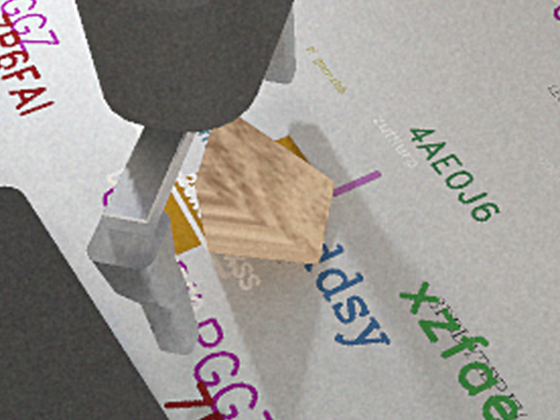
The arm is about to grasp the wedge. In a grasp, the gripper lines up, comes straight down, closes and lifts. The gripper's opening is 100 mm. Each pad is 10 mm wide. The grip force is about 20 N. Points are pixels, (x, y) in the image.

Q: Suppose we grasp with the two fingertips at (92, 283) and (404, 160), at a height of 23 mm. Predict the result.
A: A finger catches its edge, and pushes it aside.
